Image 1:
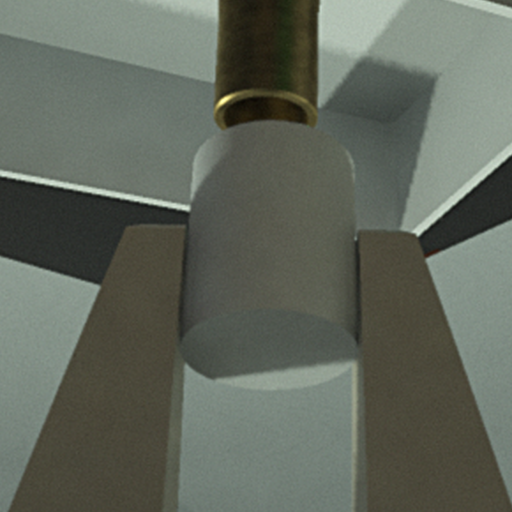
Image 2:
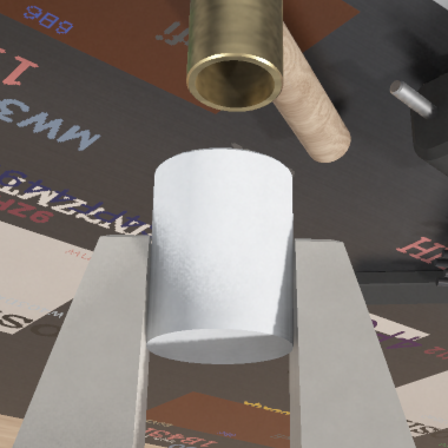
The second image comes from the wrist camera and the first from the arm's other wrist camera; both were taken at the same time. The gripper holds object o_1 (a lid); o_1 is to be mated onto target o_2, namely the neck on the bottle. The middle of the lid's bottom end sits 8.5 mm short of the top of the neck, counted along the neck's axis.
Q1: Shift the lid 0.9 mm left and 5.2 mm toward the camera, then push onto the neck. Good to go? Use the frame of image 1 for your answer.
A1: No. That move goes the wrong way. Tilt the lid's rear end 7° away from the camera, pivoting on its leading end. Shift the lid 0.9 mm left and 5.2 mm away from the camera. Then guide it straight on.
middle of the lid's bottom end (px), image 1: (274, 168)
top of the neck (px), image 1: (265, 119)
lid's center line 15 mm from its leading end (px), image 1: (270, 309)
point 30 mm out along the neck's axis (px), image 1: (257, 407)
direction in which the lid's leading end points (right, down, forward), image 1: [-0.02, -0.83, 0.56]
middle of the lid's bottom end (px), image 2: (223, 176)
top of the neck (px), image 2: (235, 84)
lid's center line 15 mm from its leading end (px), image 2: (221, 308)
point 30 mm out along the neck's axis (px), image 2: (230, 345)
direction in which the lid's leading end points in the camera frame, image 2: [-0.01, -0.93, 0.36]
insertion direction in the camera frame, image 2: [-0.01, -0.88, 0.47]
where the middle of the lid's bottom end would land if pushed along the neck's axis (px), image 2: (225, 111)
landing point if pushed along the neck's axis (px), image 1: (276, 91)
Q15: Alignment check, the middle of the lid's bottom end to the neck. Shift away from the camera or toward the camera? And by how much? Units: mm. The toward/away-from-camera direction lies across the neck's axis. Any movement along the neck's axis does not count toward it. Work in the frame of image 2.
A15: toward, 5.2 mm
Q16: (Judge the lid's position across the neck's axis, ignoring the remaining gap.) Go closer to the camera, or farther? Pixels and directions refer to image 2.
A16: Closer.
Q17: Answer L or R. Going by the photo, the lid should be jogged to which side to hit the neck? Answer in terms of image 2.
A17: R
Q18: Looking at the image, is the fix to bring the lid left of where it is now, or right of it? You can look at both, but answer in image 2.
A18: The fix is to bring it right.
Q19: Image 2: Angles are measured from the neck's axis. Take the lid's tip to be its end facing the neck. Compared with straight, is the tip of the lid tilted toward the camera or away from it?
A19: The tip is tilted 7° toward the camera.
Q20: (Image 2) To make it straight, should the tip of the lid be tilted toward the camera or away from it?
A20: The tip should be tilted 7° away from the camera.
